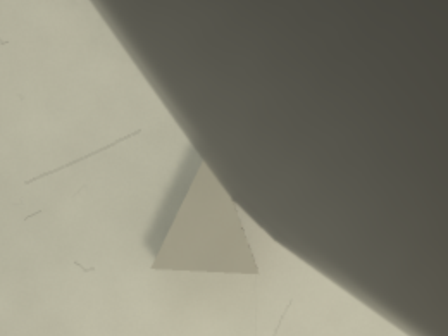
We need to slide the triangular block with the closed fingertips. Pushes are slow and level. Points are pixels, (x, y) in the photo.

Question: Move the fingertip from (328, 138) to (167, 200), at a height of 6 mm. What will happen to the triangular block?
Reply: It slides, and turns counterclockwise by about 60° (seen from above).
